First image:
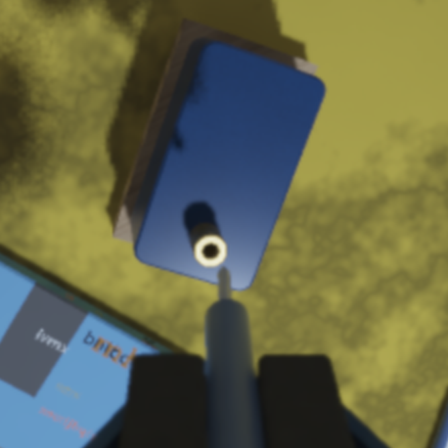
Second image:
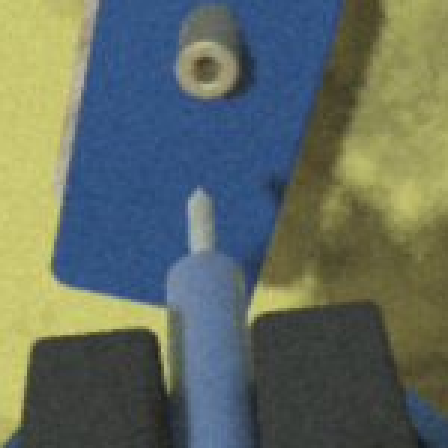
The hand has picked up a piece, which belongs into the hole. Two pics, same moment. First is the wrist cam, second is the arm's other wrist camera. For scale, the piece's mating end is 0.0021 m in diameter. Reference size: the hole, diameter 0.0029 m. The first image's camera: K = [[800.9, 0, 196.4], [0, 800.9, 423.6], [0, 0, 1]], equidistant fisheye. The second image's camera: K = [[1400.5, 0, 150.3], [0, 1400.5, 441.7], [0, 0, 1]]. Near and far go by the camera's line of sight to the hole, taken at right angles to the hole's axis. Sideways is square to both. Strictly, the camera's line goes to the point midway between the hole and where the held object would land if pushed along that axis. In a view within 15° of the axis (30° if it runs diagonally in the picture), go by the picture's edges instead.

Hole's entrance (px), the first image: [210, 251]
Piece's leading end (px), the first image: [223, 266]
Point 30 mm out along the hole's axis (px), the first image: [235, 310]
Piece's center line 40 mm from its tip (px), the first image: [232, 406]
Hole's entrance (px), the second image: [206, 71]
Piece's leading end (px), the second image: [199, 189]
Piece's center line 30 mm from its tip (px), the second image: [210, 364]
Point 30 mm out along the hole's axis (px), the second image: [183, 242]
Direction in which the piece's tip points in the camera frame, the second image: [0.00, -0.58, 0.81]
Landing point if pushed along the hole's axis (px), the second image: [210, 97]
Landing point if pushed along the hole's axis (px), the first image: [210, 236]

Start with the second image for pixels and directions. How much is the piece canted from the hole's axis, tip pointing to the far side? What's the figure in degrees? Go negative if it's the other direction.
7

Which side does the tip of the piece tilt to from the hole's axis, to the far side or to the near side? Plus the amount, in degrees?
Far side, 7 degrees

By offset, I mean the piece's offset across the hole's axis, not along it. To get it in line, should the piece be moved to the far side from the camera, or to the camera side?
To the camera side, 2.7 mm.

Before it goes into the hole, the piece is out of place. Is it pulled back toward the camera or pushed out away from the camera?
Pushed out

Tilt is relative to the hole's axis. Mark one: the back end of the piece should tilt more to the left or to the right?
left

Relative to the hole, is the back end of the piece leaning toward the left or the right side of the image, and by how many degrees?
Toward the right side, 5 degrees
